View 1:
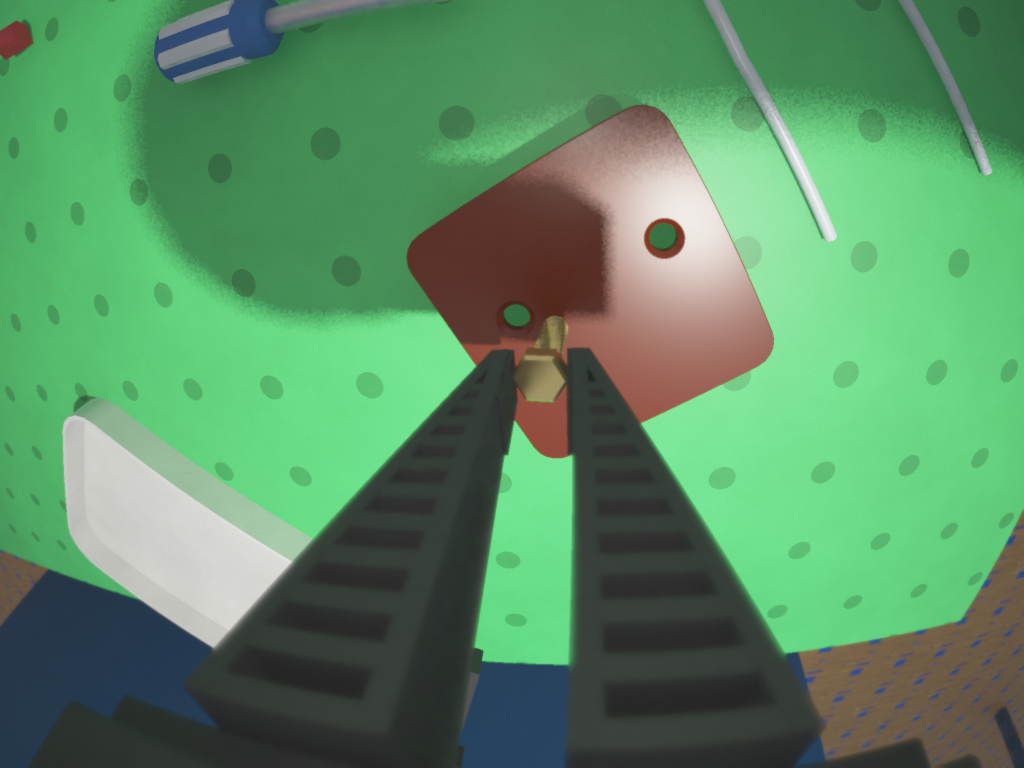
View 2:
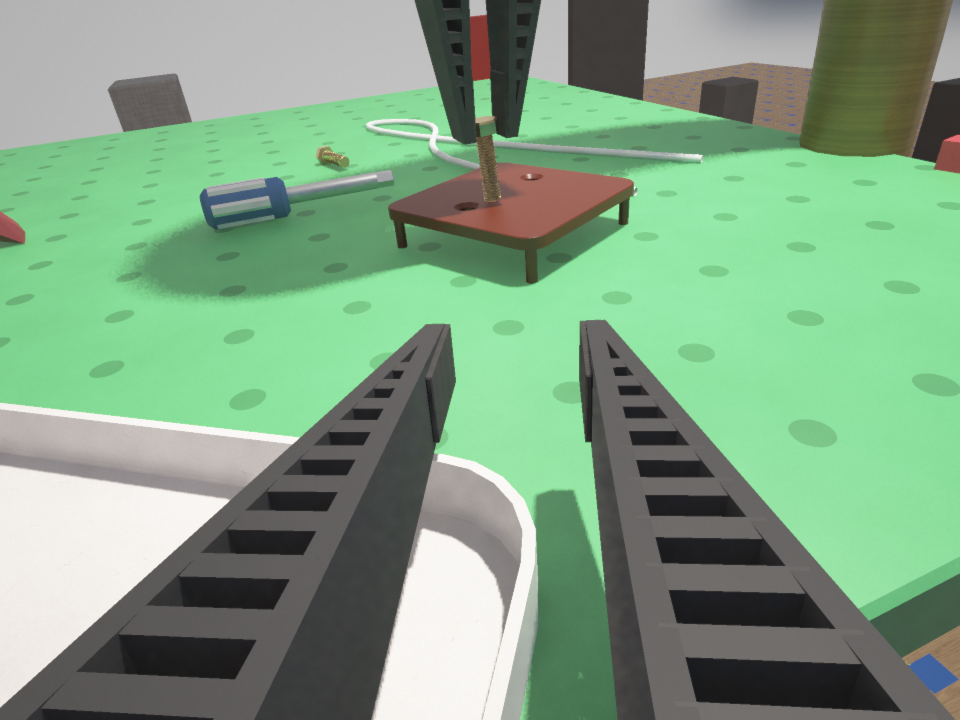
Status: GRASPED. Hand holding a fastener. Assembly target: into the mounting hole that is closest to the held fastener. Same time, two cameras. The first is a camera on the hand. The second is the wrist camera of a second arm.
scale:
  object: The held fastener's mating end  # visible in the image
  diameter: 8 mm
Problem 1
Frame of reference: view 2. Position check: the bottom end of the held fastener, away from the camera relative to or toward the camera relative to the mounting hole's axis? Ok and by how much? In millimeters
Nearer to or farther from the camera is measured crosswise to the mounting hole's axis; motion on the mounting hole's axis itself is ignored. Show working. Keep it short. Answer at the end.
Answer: View 2: leading end at (492, 199), mounting hole at (466, 206)
View 1: leading end at (555, 327), mounting hole at (515, 319)
Let g be the gap along the axis, d the offset away from view 2's camera, and s the offset to the right in view 2
s ≈ 12.3 mm
In view 2 it looks 1.9 mm out along the axis: 0.95 g + 0.31 d - 0.01 s = 1.9
In view 1 it looks -1.3 mm out along the axis: 0.37 g - 0.93 d = -1.3
Solving: g = 1.5 mm, d = 2.0 mm
So: Away, 2.0 mm
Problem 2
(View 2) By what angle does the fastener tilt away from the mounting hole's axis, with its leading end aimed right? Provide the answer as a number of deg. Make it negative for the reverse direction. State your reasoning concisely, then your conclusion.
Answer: Leading end at (492, 199)
30 mm back along its center line: (483, 132)
If it were straight, that would be at (488, 131)
The difference has a component of 4.6 px left
At about 2.29 px/mm, that's 4.6 / 2.29 = 2.0 mm
Its tail end leans asin(2.0 / 30) = 4° that way, so its leading end points right
So: 4
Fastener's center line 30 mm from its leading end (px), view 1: (542, 370)
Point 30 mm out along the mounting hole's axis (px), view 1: (502, 361)
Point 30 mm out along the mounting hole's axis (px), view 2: (460, 138)
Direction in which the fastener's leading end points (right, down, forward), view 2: [0.14, 0.83, 0.55]
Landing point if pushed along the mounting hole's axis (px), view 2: (493, 202)
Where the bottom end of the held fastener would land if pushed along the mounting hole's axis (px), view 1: (555, 325)
